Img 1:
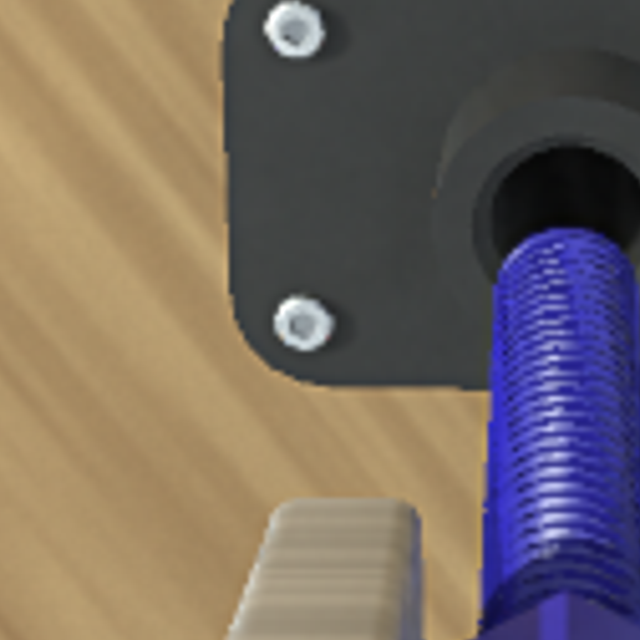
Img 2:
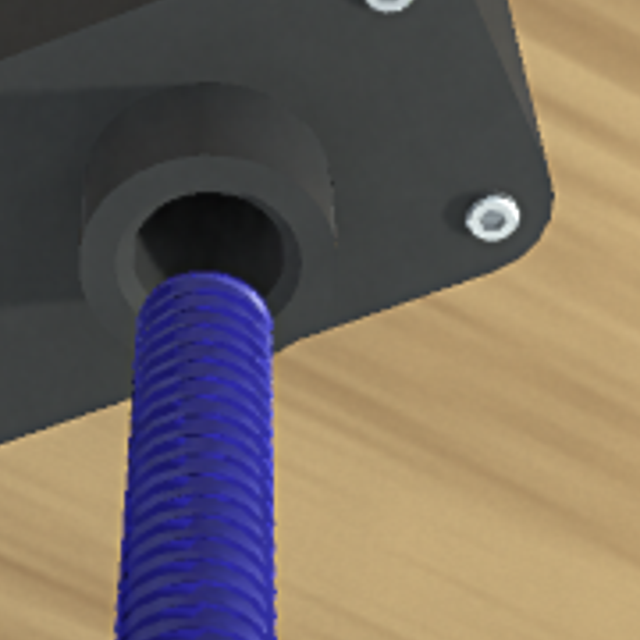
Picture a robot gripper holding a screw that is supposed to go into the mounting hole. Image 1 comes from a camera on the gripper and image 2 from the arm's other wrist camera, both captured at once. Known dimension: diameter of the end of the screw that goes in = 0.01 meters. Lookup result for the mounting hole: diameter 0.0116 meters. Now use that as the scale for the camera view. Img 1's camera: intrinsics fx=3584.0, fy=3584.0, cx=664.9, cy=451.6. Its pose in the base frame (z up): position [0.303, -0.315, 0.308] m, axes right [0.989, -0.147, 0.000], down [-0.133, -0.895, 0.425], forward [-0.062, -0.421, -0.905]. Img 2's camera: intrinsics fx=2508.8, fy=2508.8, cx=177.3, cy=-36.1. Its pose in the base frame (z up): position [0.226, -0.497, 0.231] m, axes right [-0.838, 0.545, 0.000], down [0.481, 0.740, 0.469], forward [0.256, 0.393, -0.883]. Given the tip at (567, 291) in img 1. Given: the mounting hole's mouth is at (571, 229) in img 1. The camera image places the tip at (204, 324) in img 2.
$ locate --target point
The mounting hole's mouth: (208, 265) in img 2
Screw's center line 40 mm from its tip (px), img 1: (567, 568)
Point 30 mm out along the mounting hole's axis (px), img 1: (559, 407)
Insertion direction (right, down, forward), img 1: [0.00, -0.43, 0.91]
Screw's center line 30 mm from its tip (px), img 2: (195, 614)
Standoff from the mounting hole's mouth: 8.8 mm
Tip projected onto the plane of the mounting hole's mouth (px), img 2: (203, 254)
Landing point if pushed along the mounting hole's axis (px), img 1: (571, 243)
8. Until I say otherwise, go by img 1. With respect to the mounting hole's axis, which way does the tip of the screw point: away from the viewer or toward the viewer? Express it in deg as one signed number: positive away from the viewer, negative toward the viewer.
-0.7
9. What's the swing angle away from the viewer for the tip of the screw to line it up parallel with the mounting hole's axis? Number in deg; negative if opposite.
0.7
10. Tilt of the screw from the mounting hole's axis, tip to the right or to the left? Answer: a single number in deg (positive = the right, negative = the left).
-1.4
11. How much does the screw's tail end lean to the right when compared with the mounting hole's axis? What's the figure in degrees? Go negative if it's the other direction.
1.4
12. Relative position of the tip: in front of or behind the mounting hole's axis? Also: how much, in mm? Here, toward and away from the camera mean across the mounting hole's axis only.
Behind, 1.1 mm
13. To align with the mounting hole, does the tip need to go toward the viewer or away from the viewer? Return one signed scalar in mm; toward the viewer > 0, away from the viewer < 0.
1.1
